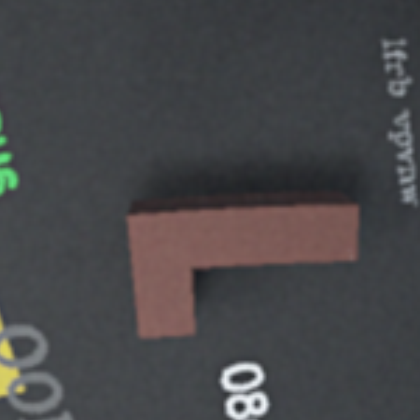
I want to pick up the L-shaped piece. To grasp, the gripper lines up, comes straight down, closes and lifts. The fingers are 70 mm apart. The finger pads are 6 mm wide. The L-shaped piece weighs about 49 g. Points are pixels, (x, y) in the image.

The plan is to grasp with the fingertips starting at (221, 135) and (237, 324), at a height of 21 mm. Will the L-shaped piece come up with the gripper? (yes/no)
yes
